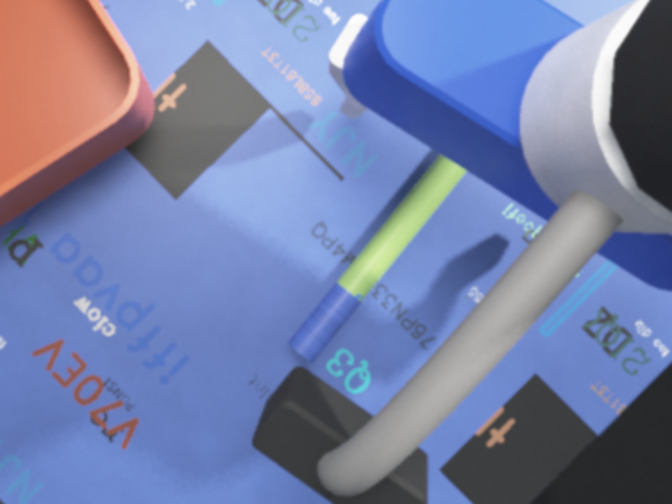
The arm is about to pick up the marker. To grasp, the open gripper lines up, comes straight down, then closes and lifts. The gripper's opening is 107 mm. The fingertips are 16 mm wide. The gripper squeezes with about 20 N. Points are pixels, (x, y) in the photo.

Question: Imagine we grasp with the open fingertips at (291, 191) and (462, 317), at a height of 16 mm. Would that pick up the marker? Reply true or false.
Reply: false
